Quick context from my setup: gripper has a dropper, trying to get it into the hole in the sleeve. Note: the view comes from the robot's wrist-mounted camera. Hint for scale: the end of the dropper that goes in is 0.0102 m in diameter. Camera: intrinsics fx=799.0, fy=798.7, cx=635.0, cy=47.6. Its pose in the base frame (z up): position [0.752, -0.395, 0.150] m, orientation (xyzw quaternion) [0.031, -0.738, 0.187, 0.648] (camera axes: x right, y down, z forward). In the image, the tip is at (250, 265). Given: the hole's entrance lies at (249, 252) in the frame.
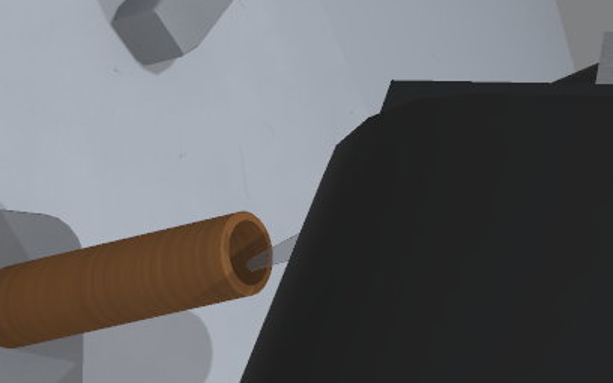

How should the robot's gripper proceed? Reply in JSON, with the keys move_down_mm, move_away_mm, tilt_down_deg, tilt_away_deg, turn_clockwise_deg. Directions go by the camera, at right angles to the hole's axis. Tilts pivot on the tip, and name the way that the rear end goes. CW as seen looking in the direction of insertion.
{"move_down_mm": -2.3, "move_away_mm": 3.2, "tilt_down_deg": 8, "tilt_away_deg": 10, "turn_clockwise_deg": 0}
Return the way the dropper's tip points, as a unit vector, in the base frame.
[-0.19, 0.10, -0.98]
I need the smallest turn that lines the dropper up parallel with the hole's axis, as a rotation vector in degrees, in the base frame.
[-6, -11, 0]
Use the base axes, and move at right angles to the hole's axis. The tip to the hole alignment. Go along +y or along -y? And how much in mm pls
-y, 2.8 mm
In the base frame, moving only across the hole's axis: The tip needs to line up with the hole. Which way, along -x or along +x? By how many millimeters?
-x, 2.7 mm
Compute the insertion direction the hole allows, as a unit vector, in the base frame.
[0.00, 0.00, -1.00]
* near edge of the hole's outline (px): (229, 256)
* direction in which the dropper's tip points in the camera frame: [-0.89, 0.38, 0.24]
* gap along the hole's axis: 2.0 mm
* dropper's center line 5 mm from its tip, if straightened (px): (276, 259)
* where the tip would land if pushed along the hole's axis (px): (240, 267)
